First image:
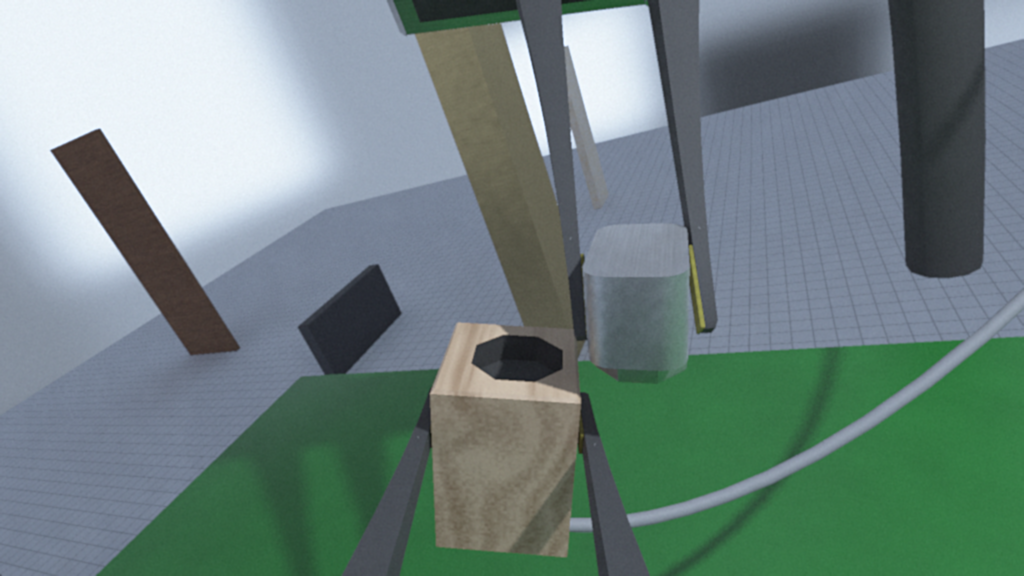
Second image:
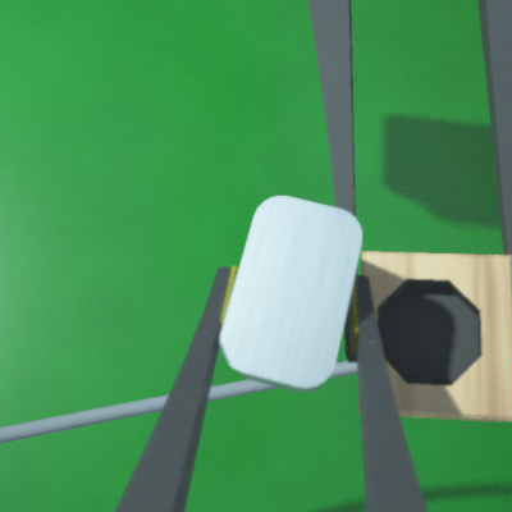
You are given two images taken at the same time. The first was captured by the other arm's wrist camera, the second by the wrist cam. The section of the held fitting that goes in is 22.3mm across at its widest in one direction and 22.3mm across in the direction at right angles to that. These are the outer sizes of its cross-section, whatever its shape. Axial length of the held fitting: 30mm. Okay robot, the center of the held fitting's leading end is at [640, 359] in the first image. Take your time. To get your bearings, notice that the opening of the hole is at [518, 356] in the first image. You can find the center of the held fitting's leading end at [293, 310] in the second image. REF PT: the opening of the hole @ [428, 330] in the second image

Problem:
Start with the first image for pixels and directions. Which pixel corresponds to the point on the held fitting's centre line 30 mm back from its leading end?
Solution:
[637, 248]
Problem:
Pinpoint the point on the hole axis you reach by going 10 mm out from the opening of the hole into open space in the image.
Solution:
[519, 322]
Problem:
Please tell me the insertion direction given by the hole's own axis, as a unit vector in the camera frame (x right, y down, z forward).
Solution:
[-0.03, 0.92, 0.40]
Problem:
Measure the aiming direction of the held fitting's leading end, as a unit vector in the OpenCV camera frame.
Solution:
[0.11, 0.91, 0.39]
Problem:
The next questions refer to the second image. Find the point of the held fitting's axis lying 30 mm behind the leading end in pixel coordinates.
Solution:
[293, 287]
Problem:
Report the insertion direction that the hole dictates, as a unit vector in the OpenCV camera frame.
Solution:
[0.13, 0.37, 0.92]
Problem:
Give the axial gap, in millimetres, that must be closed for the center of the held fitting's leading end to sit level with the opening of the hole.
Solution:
2.9 mm
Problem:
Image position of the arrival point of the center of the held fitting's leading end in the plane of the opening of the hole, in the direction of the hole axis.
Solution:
[295, 312]
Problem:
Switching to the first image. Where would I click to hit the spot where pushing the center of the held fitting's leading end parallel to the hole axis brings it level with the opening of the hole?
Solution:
[639, 369]
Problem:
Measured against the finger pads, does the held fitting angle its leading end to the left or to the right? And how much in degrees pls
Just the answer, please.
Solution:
0°
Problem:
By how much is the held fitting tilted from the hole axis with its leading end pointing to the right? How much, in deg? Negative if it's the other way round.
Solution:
+8
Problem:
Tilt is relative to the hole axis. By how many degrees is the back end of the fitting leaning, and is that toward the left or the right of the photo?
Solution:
8°, toward the left.
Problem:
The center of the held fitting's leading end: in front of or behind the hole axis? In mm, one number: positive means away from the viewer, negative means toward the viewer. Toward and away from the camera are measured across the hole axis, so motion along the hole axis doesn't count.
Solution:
-0.5
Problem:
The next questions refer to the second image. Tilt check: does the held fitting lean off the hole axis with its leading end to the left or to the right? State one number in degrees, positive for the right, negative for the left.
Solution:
-8
